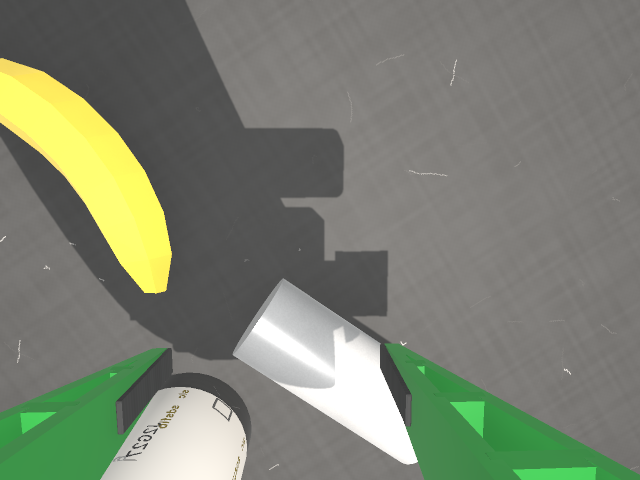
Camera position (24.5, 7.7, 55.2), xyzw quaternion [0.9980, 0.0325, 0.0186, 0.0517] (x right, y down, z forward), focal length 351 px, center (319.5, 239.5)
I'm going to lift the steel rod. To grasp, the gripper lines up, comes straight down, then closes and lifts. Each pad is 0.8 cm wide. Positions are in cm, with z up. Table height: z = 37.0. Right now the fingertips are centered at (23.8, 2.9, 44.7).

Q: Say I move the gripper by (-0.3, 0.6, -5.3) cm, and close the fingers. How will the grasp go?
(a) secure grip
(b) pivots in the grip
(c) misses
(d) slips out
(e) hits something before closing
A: d

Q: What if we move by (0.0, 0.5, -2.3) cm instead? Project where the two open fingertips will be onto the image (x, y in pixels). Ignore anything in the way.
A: (196, 318) and (368, 315)

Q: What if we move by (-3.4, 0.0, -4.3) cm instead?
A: (130, 310) and (281, 308)

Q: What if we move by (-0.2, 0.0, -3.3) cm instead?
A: (199, 323) and (358, 320)

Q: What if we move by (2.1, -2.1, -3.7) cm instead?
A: (255, 371) and (405, 368)

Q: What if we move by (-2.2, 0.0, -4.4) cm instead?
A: (160, 311) and (309, 309)

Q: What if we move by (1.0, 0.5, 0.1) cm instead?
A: (205, 346) and (414, 342)

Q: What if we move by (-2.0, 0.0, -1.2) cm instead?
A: (125, 341) and (315, 338)
